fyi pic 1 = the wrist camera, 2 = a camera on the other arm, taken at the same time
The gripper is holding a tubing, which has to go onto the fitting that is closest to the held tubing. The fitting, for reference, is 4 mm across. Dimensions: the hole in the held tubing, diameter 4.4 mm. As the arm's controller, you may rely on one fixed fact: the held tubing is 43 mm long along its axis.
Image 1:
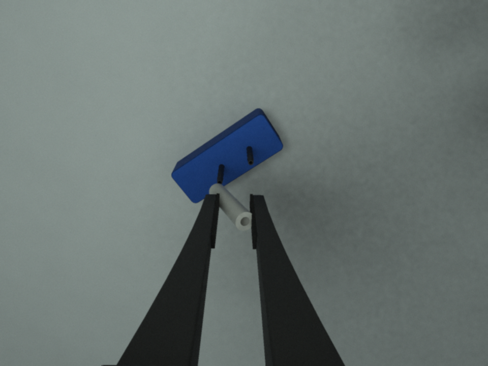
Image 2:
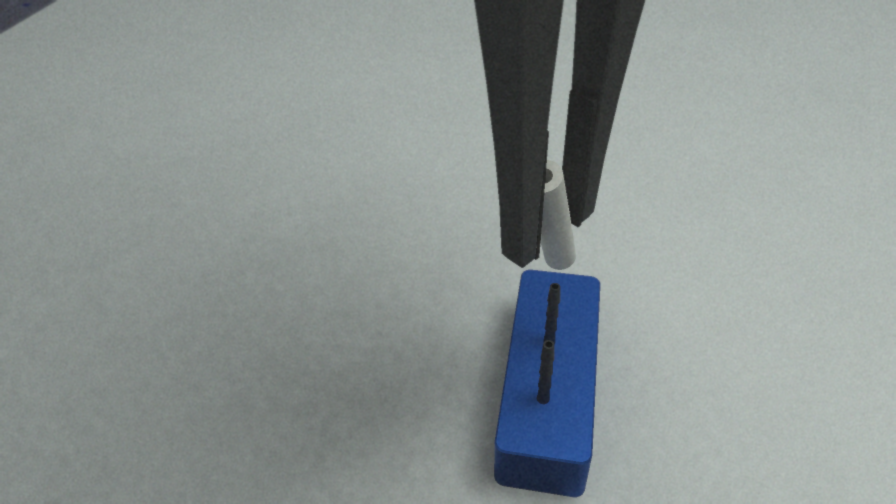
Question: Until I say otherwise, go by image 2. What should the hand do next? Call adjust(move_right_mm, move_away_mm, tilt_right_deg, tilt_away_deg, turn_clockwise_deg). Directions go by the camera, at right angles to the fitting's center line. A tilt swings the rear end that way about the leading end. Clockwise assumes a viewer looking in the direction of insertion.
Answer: adjust(-0.6, -0.9, 8, 20, 0)
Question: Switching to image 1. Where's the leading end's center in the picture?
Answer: [216, 191]
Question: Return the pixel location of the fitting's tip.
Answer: [219, 182]
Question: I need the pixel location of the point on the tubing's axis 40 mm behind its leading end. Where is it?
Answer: [242, 219]
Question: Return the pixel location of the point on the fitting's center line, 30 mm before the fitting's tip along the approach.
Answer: [216, 205]
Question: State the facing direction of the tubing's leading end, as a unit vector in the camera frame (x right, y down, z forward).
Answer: [-0.36, -0.30, 0.88]
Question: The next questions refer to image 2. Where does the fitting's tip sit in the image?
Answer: [555, 286]
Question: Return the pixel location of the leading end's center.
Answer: [560, 256]
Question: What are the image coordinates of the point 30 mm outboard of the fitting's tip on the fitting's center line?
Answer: [562, 211]
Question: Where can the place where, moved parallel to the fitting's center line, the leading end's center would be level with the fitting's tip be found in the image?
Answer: [557, 284]
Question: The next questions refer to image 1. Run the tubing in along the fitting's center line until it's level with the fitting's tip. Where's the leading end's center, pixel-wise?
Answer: [217, 182]
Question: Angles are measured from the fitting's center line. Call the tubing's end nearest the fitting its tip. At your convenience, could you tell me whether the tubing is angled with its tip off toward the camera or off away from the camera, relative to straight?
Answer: Away
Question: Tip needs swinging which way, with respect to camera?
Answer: Toward the camera.
